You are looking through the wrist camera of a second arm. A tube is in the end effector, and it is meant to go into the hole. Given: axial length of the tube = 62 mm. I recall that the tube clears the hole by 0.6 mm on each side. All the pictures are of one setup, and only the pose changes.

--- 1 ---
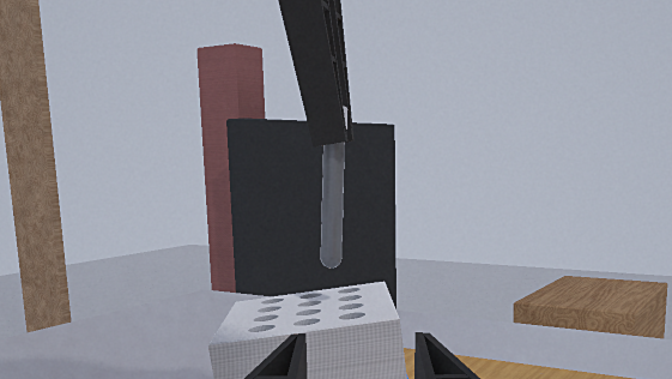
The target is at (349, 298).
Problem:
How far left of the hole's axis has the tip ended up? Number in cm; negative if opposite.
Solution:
0.57

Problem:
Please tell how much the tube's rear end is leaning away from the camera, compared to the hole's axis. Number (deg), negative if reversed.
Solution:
14

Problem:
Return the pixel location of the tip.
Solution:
(330, 267)

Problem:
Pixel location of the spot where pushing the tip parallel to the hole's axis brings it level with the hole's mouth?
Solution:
(335, 299)

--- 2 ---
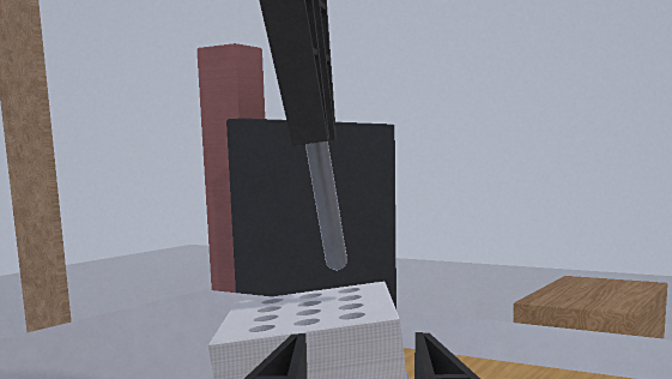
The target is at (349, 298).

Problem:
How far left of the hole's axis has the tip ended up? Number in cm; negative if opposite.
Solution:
0.30

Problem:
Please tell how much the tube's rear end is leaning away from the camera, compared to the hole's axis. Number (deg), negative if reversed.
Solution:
-6

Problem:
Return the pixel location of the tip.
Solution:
(338, 269)

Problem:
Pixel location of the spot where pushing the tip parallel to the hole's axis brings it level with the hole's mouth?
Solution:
(342, 299)

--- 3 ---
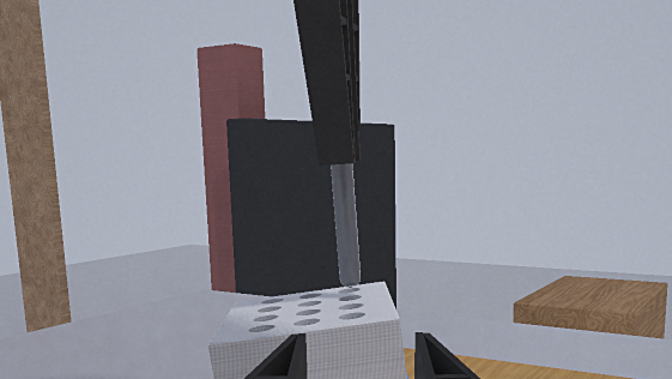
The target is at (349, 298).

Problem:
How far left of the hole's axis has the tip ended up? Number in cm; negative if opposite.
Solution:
-0.10

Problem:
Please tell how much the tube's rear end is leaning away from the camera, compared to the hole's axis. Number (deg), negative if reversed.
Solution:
-3

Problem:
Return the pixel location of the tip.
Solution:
(350, 287)

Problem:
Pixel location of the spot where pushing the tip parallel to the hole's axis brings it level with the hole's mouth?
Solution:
(352, 295)

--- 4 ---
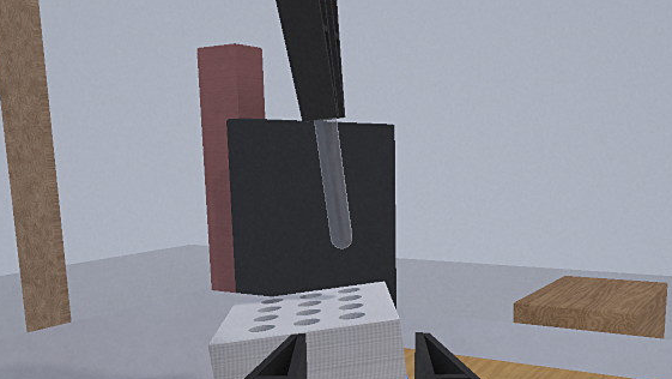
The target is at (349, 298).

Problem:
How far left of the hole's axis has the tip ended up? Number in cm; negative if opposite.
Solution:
0.00

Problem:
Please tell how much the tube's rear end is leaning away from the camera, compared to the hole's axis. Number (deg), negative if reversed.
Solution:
0

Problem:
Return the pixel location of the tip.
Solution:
(343, 248)

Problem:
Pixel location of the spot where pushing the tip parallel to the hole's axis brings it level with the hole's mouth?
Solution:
(349, 298)

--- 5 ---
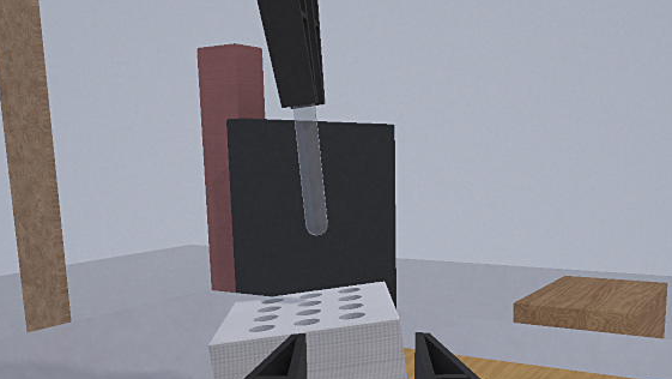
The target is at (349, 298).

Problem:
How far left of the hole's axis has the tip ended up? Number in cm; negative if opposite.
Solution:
0.88

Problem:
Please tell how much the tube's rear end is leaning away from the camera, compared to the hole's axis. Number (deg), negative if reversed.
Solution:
7

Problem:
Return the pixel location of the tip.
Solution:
(317, 235)

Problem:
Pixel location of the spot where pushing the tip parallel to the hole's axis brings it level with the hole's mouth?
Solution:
(327, 302)

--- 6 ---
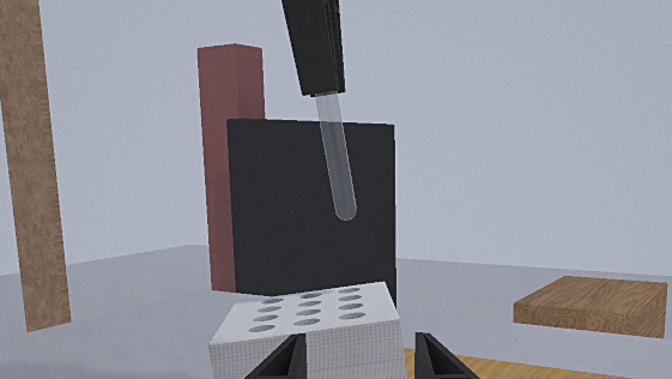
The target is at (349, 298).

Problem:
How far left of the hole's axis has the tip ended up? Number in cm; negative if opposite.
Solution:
-0.33

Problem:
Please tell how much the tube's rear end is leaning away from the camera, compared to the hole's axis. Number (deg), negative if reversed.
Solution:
-9

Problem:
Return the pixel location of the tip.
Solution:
(347, 219)

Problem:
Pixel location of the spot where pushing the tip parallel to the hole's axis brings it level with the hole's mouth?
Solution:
(357, 292)

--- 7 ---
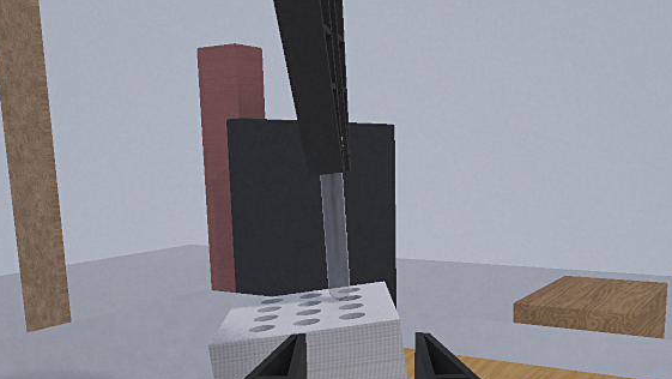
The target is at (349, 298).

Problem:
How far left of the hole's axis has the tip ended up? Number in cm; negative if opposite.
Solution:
0.38

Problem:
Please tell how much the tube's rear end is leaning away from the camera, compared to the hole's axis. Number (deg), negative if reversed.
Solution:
-1

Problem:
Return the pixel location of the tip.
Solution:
(340, 299)

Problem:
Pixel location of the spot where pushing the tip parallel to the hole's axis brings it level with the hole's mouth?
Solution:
(340, 300)

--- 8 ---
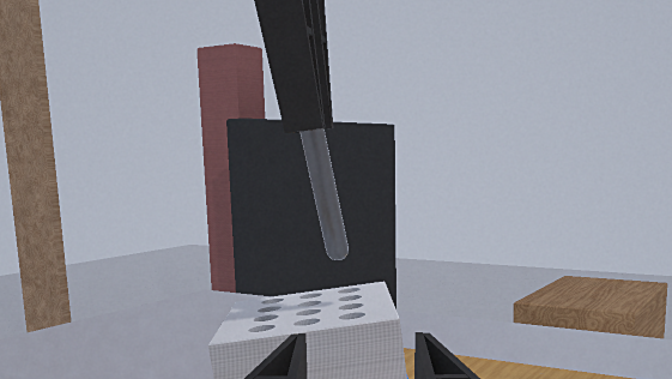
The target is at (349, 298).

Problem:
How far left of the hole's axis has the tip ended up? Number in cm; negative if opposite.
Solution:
0.19

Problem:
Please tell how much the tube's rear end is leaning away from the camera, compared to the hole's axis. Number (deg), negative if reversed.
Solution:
-14

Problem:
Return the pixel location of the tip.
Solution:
(339, 259)

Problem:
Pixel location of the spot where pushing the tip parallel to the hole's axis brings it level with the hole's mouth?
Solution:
(345, 304)
